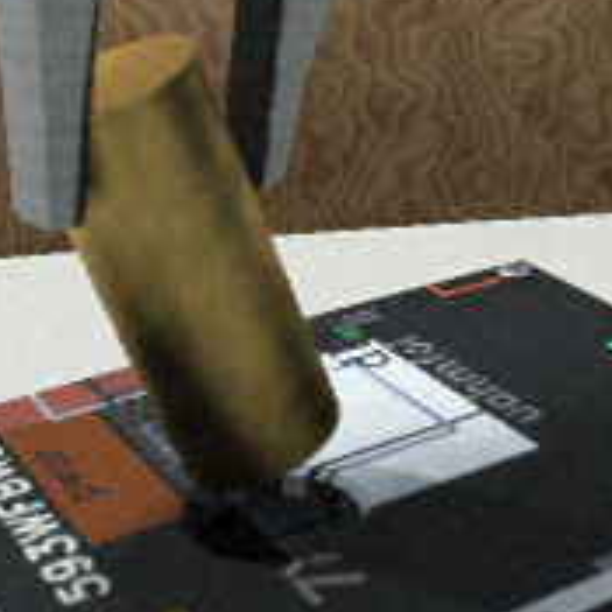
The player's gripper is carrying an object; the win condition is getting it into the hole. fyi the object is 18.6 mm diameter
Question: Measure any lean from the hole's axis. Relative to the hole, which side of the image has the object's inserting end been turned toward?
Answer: Right
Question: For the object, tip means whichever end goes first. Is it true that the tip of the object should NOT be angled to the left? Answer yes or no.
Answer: no
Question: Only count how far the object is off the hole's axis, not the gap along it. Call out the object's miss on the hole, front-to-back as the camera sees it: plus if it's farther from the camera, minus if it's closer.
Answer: +3.6 mm
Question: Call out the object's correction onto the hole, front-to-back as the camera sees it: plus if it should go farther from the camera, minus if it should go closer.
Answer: -3.6 mm
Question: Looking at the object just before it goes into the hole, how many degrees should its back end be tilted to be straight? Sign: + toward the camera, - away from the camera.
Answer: -6.0°
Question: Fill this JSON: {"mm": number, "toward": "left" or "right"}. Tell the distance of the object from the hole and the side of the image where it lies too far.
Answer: {"mm": 1.0, "toward": "left"}
